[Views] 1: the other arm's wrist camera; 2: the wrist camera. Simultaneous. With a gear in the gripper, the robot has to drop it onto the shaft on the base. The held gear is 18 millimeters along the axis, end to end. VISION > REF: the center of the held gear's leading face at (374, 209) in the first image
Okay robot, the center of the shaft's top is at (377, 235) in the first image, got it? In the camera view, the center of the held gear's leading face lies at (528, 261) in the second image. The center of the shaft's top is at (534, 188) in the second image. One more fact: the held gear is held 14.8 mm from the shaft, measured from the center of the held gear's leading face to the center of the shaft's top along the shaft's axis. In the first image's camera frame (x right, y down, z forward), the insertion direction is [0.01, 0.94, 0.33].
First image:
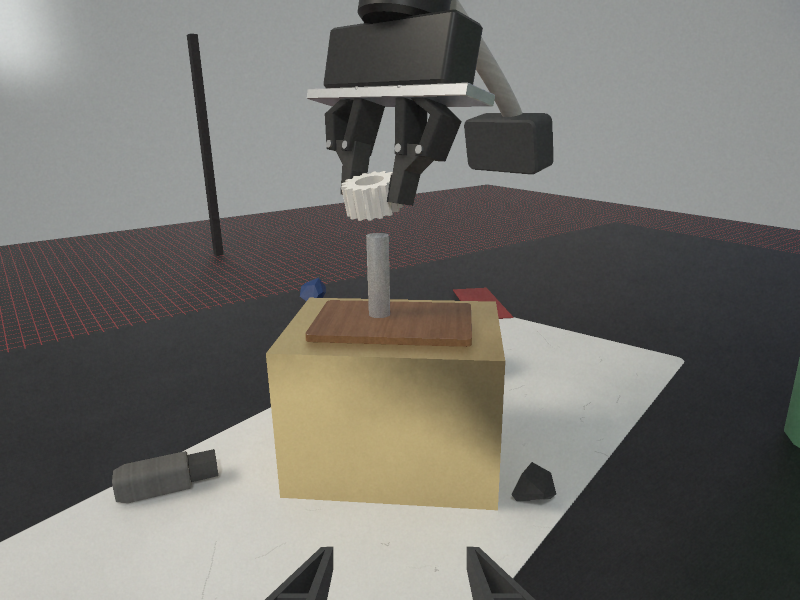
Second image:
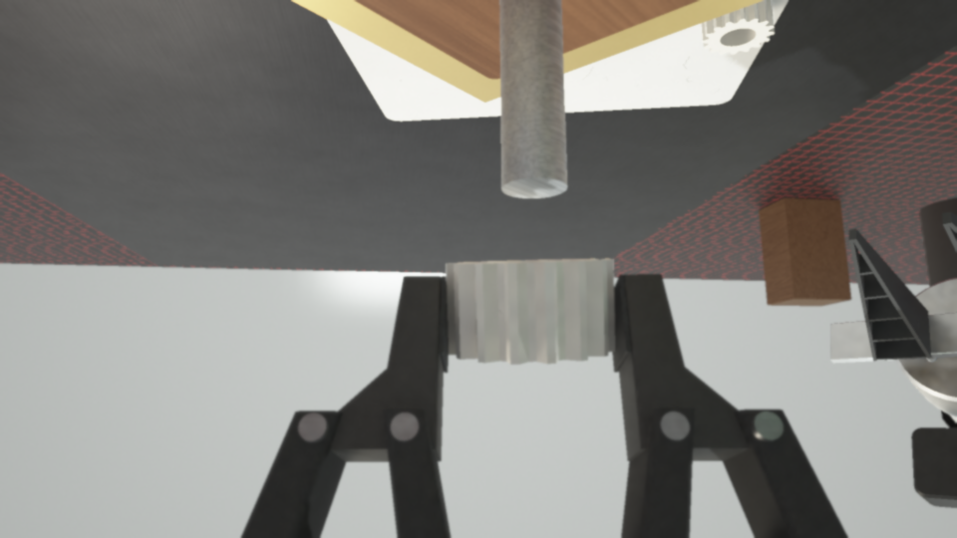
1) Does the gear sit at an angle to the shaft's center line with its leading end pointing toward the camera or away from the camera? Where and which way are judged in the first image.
away

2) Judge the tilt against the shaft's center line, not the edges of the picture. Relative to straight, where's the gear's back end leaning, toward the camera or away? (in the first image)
It's leaning toward the camera.

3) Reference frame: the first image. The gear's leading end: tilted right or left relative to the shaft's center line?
right

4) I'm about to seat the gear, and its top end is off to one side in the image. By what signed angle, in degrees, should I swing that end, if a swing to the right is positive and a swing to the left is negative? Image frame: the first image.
8°

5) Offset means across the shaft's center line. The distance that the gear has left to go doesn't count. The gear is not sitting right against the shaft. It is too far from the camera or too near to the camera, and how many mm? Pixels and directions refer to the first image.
Too far from the camera, by 0.9 mm.

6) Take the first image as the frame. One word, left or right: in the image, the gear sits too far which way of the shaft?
left

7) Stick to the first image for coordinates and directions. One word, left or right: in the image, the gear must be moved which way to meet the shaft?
right
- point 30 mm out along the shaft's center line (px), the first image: (376, 183)
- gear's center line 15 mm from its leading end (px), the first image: (370, 184)
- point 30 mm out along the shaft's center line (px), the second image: (537, 338)
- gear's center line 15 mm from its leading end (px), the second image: (530, 337)
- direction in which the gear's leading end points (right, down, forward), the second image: [-0.03, -1.00, -0.03]
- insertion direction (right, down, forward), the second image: [0.00, -0.98, 0.19]
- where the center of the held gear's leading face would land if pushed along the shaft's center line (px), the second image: (527, 188)
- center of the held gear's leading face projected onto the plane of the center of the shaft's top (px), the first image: (375, 234)

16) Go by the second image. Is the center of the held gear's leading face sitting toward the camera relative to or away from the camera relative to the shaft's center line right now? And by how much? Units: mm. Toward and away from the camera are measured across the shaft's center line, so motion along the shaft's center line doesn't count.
away, 0.1 mm
